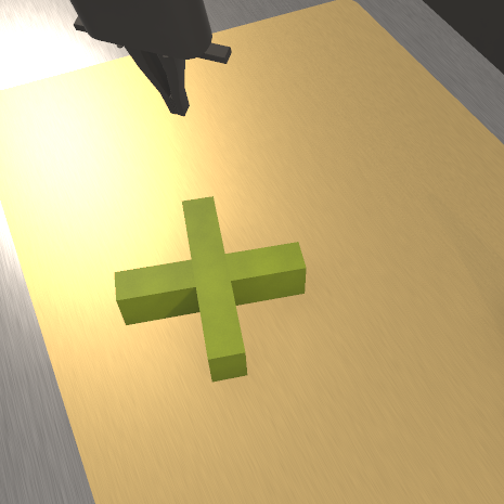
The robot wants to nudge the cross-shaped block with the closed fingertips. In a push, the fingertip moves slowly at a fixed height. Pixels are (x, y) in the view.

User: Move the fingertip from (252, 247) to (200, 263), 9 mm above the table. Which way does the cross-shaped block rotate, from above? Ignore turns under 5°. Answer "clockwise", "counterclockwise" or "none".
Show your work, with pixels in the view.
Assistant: In the view, it goes mostly left.
The center of mass is at (212, 283). Projected to the push's height, it's at (213, 288).
The push's line passes above the center of mass.
Pushing left, above the center of mass, turns it counterclockwise.
Answer: counterclockwise
